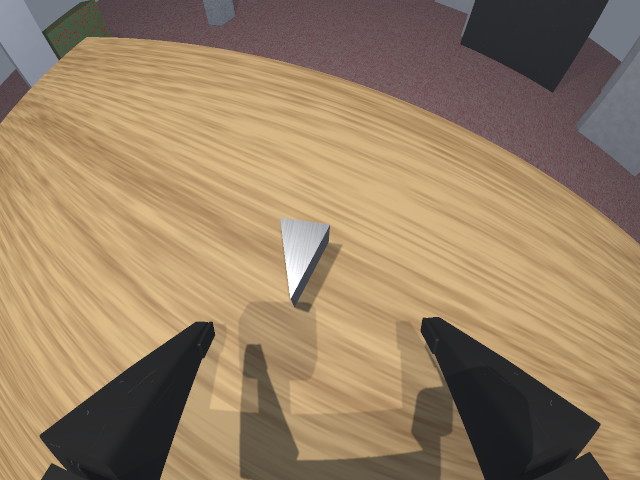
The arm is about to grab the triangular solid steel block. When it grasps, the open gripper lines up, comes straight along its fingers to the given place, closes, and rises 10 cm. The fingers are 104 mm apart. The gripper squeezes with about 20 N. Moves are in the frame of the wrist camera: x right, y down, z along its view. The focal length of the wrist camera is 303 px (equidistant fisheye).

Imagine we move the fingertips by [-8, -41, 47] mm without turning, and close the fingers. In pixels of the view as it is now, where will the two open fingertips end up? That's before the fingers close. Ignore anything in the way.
[224, 244] and [386, 241]

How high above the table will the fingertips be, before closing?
21 mm

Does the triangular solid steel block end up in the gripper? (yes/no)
yes

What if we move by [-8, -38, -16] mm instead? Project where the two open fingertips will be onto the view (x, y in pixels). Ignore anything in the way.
[181, 253] and [418, 249]

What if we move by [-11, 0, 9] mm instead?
[200, 322] and [396, 320]

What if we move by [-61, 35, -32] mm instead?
[94, 395] and [295, 424]
